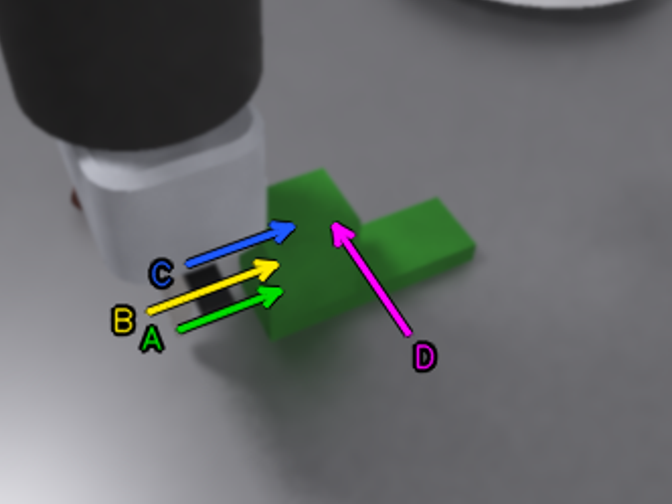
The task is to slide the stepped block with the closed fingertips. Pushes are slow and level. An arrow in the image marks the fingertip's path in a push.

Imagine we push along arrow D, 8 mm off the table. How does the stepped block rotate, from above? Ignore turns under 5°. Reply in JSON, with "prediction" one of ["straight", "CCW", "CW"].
{"prediction": "CCW"}
